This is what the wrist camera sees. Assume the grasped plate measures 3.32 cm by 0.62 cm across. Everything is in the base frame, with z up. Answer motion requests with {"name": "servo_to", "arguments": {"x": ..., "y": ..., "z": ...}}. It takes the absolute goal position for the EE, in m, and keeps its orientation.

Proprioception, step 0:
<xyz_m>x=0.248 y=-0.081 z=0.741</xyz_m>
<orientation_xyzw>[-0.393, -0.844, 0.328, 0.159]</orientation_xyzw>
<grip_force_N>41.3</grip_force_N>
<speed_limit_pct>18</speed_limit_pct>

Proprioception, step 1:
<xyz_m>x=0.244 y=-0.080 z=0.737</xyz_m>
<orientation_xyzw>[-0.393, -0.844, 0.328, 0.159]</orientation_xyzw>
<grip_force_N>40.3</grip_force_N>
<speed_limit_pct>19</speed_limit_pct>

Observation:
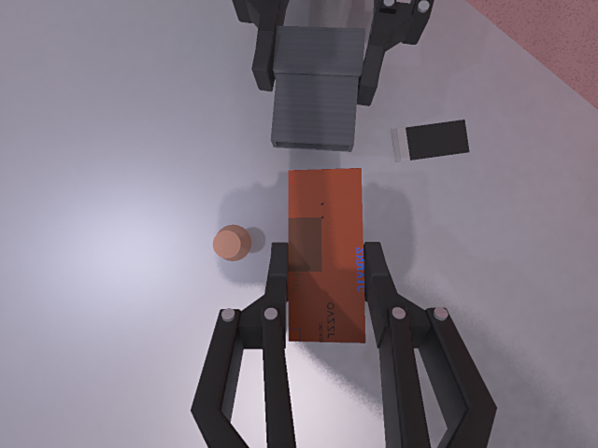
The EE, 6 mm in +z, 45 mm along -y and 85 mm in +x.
{"name": "servo_to", "arguments": {"x": 0.329, "y": -0.125, "z": 0.743}}
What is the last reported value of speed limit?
19%
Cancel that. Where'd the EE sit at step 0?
x=0.248 y=-0.081 z=0.741
